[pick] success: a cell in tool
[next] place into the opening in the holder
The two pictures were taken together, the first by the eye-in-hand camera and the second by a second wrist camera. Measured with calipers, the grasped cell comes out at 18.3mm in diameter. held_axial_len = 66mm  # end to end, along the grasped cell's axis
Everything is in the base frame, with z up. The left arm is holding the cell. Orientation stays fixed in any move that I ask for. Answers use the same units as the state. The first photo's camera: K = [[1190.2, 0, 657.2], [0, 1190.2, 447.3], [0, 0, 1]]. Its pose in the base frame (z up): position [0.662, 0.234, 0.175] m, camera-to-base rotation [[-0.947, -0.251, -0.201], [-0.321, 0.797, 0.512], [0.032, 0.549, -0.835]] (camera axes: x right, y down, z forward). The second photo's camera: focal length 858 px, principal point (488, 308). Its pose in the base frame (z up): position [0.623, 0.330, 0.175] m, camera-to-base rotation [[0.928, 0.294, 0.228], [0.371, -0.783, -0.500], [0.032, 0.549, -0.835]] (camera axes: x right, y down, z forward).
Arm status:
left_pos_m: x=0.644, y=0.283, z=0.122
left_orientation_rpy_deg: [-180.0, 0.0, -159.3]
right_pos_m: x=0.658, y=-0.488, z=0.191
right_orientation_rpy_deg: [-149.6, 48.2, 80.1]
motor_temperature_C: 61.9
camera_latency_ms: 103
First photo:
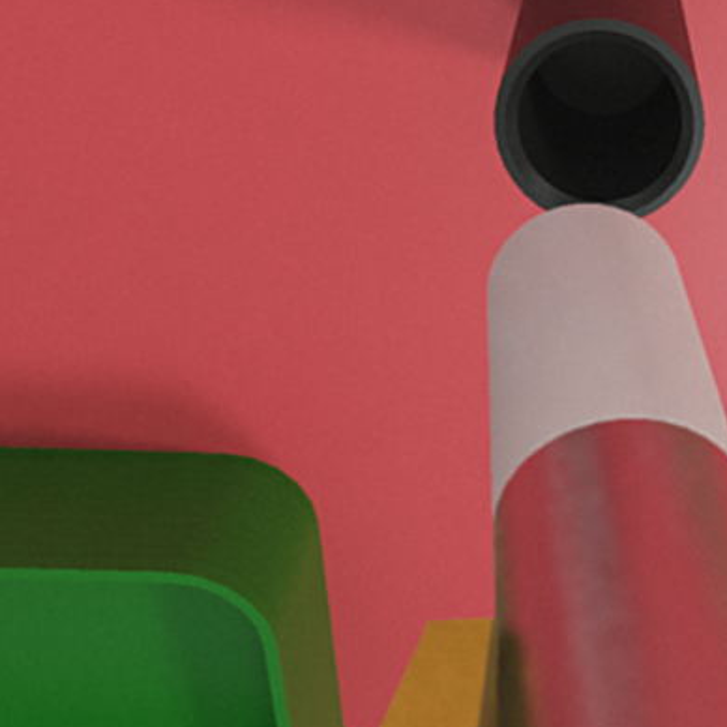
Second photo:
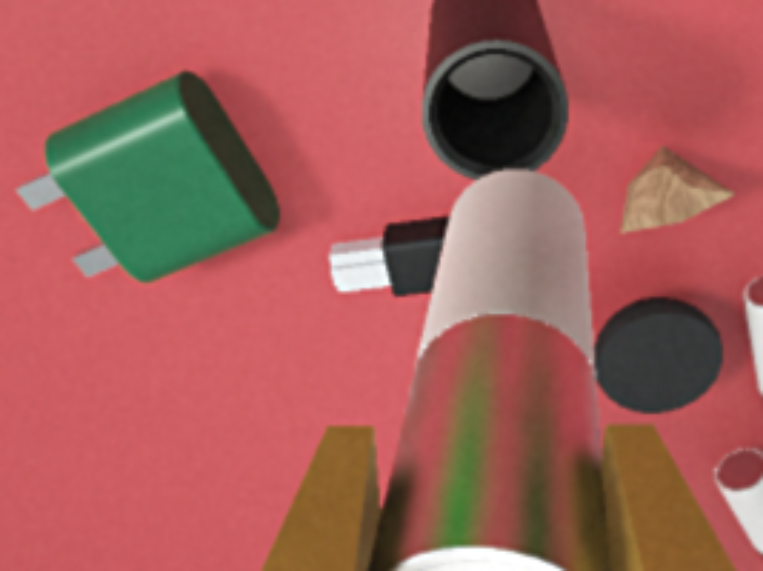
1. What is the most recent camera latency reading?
103 ms

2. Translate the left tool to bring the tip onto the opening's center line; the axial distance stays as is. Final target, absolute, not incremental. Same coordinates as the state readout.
x=0.643, y=0.282, z=0.122

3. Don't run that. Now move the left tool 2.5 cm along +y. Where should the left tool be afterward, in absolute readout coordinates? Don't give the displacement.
x=0.644, y=0.308, z=0.122
